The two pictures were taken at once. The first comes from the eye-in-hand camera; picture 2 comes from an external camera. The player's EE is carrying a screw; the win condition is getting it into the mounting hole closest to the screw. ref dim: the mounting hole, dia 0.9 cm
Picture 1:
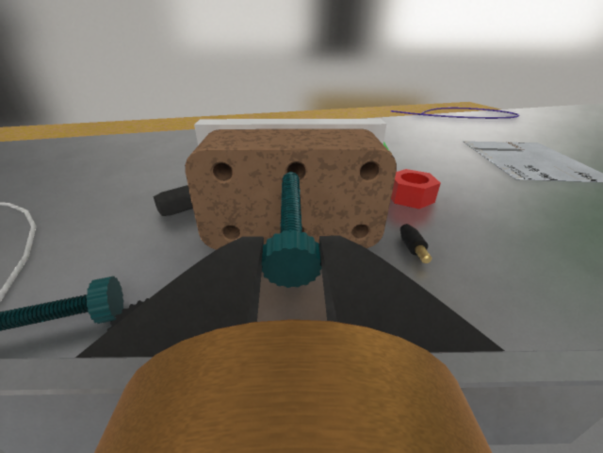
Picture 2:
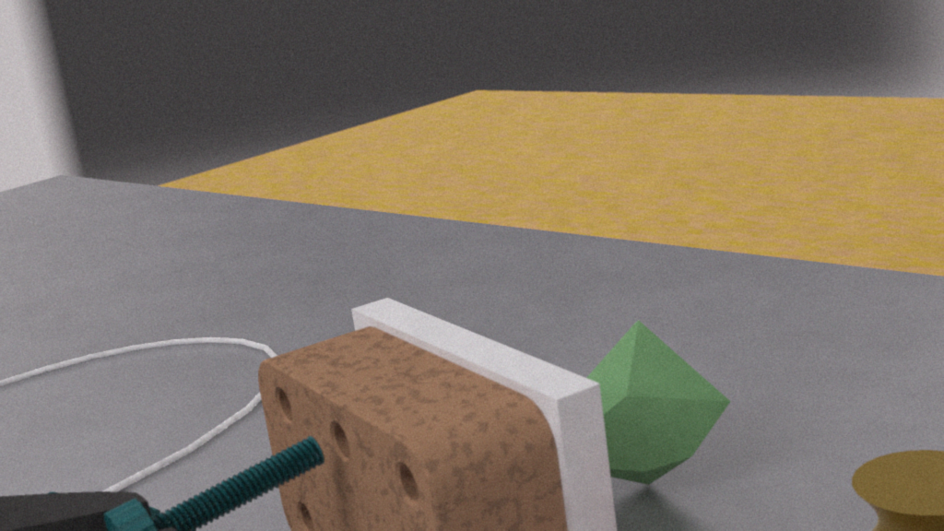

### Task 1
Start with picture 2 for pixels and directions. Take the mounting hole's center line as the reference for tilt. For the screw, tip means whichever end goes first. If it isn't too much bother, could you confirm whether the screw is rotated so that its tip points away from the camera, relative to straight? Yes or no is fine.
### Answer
No
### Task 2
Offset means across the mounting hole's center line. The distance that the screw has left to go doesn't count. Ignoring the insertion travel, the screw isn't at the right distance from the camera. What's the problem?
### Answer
It's too far from the camera.
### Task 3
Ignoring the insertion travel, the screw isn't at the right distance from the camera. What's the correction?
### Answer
Bring it closer to the camera.
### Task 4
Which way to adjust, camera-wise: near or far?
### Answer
Near.
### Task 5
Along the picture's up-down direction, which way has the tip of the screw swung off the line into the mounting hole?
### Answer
Upward
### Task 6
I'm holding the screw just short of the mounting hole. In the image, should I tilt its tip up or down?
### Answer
Down
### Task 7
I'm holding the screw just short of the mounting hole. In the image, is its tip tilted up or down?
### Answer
Up
